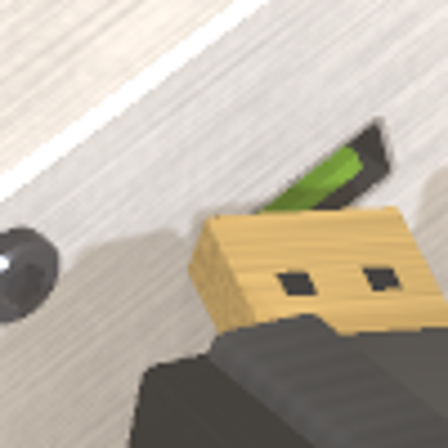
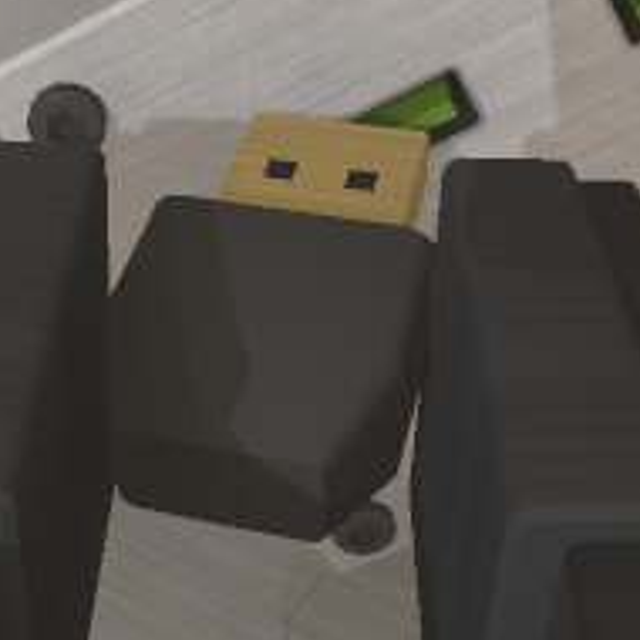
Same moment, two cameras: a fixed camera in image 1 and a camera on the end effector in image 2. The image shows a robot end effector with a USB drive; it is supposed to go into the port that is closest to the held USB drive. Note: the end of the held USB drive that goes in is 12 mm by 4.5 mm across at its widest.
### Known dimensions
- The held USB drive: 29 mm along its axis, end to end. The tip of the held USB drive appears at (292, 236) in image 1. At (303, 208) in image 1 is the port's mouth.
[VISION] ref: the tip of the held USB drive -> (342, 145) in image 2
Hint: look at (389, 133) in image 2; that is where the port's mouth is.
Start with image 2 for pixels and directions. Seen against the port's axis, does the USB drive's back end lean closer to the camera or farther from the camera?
farther
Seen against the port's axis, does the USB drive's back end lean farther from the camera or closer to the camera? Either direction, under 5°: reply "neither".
farther
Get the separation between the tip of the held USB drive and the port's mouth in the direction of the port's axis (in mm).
3 mm
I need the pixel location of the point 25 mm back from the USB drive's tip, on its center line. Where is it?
(238, 430)
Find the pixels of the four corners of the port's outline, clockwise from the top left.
(295, 146), (453, 67), (482, 121), (327, 196)
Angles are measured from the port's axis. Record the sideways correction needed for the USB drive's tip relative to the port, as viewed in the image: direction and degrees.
Left, 19°
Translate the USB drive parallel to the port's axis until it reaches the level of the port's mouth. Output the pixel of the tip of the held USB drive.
(338, 125)
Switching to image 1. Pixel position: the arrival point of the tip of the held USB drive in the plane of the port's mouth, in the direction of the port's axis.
(260, 210)
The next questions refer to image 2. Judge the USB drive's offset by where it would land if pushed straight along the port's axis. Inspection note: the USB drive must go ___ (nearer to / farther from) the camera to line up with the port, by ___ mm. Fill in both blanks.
Farther from, 1 mm
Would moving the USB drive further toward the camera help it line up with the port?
No
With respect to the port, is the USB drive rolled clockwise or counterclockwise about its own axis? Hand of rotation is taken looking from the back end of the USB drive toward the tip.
clockwise
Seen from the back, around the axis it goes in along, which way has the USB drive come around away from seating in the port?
Clockwise
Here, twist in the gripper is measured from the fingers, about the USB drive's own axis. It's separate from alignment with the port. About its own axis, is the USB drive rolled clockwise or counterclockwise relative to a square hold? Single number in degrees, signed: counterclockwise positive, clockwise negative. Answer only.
5
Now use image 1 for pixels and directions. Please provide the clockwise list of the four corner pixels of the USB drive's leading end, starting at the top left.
(204, 213), (398, 203), (376, 258), (184, 270)
